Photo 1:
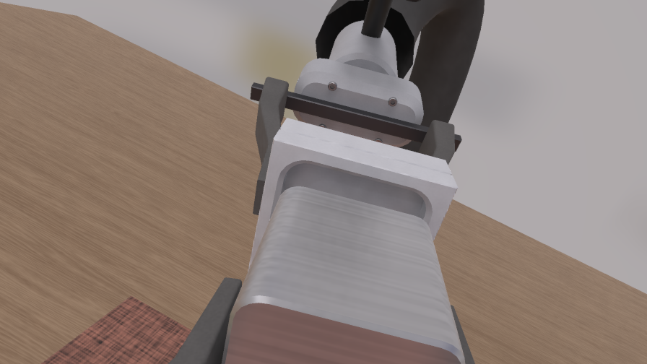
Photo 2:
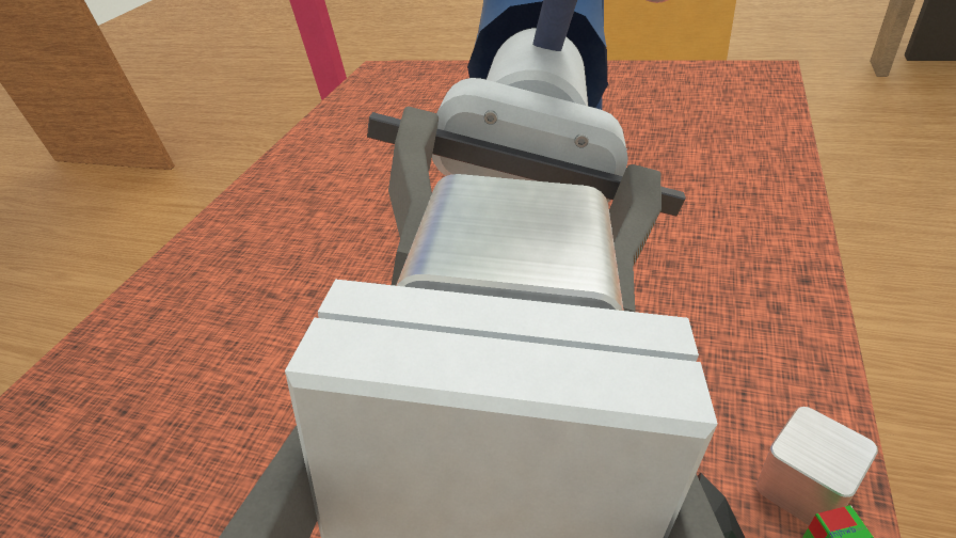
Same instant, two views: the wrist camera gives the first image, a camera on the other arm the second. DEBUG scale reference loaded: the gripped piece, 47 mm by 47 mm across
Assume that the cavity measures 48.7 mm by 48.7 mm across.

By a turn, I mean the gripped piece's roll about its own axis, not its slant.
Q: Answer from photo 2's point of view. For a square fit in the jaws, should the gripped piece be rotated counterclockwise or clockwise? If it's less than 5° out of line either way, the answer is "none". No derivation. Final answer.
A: clockwise
